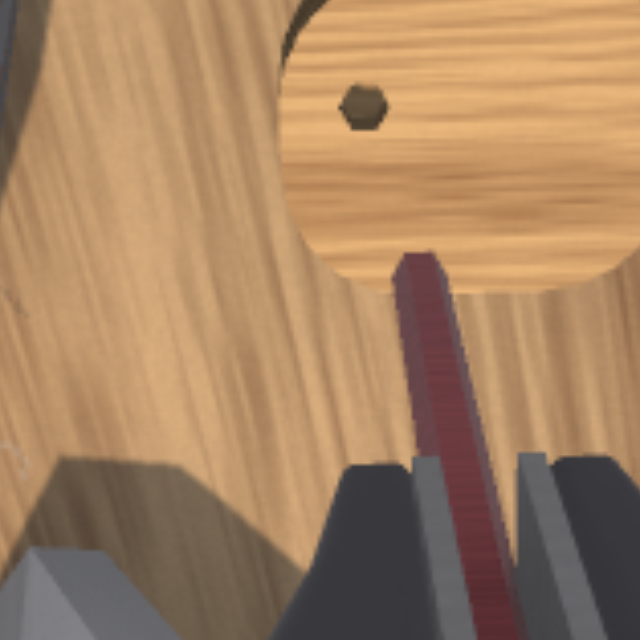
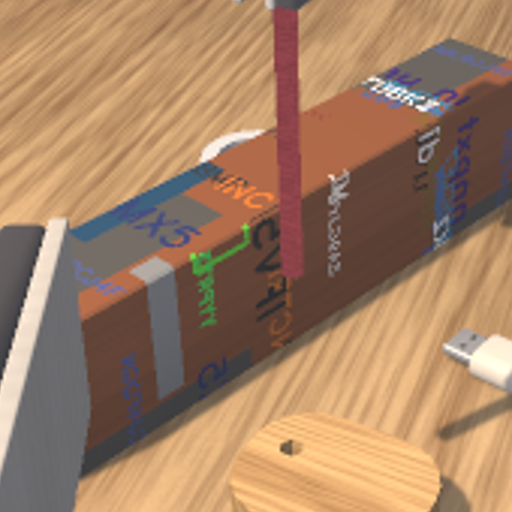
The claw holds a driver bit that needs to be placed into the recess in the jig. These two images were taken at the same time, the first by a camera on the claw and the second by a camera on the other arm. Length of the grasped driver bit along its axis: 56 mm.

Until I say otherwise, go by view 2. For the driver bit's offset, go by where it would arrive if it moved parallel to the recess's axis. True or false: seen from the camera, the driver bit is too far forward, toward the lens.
True
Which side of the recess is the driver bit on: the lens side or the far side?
the lens side
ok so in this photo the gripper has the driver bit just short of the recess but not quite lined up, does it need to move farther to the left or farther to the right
farther to the left
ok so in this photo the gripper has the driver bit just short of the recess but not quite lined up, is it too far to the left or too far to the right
too far to the right
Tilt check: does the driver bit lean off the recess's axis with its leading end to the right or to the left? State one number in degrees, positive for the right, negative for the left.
+0.3
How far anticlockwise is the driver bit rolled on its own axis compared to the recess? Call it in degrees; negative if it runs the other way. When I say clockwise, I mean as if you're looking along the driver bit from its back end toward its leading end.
0.0
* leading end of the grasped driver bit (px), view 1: [419, 274]
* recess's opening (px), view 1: [364, 107]
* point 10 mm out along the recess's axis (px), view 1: [369, 136]
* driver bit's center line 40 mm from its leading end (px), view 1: [468, 533]
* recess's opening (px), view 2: [291, 447]
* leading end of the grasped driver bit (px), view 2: [292, 273]
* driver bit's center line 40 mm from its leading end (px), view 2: [285, 24]
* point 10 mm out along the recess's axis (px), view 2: [290, 403]
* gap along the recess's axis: 38.5 mm
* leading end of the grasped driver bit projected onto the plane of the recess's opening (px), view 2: [295, 459]
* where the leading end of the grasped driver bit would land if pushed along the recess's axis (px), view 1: [388, 132]
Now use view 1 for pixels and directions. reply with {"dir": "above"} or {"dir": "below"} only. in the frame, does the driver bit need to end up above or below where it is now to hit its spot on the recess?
{"dir": "above"}
